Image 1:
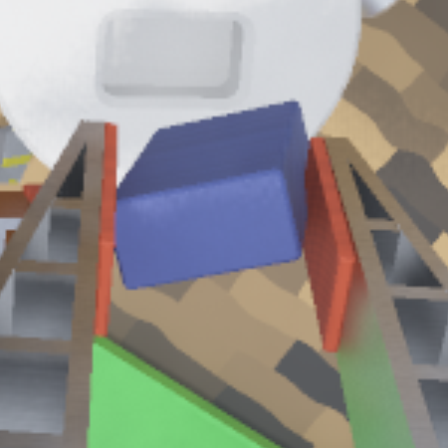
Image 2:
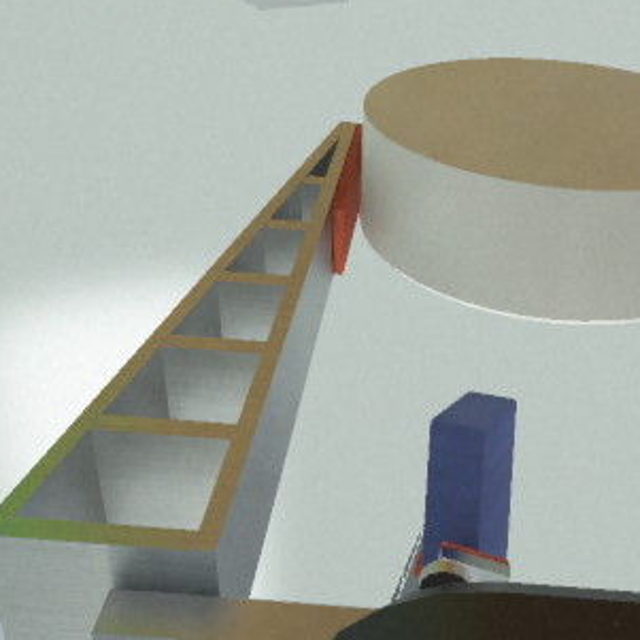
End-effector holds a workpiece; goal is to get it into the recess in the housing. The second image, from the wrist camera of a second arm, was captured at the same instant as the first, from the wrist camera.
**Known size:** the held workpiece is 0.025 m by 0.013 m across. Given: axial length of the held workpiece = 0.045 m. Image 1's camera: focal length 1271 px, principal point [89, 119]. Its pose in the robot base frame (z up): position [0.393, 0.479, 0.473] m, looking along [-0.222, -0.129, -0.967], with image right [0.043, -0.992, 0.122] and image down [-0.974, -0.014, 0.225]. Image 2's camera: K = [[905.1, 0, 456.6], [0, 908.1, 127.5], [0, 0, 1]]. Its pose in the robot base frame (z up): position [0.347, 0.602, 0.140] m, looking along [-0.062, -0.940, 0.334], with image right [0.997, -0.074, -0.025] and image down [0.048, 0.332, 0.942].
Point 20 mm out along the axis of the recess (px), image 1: [194, 83]
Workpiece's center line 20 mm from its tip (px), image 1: [221, 182]
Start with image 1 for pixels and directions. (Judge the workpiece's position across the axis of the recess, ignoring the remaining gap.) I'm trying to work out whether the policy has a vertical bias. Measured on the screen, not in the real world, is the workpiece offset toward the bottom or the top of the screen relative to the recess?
Bottom
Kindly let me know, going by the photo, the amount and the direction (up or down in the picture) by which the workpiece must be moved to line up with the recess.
Up, 5 mm
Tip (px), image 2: [475, 408]
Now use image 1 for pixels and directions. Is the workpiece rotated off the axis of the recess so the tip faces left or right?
Right
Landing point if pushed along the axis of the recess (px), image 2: [491, 218]
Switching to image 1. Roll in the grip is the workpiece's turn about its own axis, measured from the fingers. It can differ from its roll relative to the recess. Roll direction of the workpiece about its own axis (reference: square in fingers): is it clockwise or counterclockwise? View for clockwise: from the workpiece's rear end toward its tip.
Counterclockwise
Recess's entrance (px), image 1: [175, 60]
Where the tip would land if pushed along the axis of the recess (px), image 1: [180, 82]
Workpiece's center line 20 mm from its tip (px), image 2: [470, 494]
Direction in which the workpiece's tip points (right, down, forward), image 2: [0.06, -1.00, -0.01]
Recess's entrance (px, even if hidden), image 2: [513, 222]
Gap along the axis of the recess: 48 mm
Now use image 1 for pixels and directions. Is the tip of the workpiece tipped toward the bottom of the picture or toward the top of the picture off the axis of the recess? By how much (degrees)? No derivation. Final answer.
2 degrees down
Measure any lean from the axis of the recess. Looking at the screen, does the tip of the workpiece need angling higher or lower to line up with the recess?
Higher
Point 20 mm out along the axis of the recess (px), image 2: [505, 305]
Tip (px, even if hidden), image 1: [234, 150]
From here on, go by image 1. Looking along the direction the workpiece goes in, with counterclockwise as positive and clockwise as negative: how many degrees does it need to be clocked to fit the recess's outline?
-18°
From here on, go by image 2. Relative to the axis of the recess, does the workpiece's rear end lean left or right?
Right
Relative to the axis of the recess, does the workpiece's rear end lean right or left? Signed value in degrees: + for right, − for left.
2
